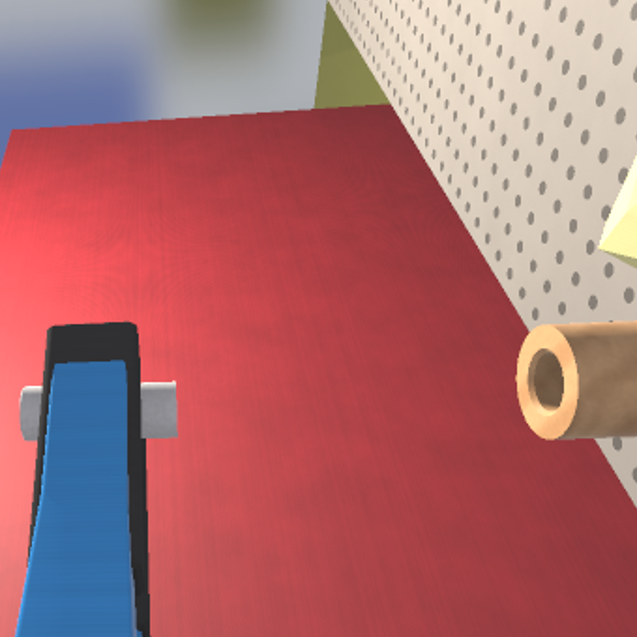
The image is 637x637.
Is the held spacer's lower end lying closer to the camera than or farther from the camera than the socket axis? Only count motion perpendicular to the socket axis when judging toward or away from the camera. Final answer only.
closer
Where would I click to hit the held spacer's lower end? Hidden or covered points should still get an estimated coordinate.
x=176, y=409
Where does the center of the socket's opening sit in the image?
x=544, y=382
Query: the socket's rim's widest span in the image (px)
59
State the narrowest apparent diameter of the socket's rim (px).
31
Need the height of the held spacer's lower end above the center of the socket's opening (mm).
60
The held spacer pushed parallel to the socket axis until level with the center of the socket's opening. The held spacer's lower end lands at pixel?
x=566, y=395
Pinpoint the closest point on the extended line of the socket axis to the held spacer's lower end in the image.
x=175, y=395
